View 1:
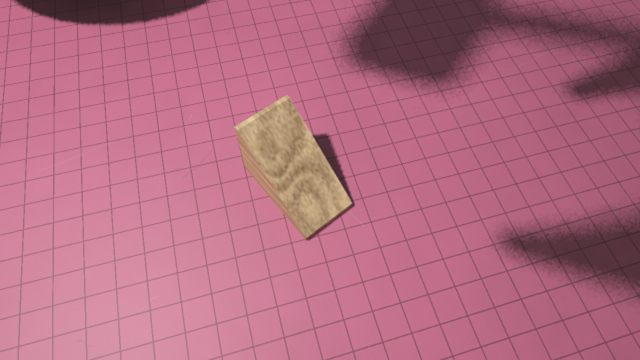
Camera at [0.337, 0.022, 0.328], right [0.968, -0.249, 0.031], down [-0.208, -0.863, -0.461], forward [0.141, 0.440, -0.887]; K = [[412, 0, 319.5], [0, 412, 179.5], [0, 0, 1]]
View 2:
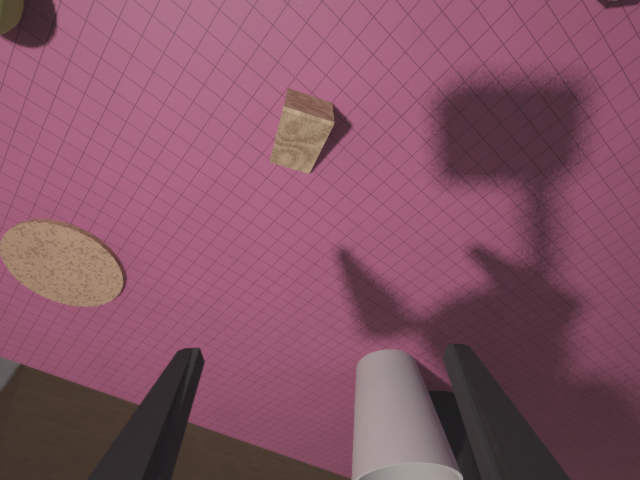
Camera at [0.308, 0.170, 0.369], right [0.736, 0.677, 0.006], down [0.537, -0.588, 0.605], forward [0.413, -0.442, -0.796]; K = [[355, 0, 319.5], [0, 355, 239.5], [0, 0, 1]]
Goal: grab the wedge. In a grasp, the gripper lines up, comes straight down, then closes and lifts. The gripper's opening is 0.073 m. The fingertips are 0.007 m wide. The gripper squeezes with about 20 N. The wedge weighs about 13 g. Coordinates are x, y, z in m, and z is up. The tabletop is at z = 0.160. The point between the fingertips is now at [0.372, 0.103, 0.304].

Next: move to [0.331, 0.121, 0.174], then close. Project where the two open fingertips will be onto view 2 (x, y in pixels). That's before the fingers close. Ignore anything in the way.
[216, 93] and [355, 90]

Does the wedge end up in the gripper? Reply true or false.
false
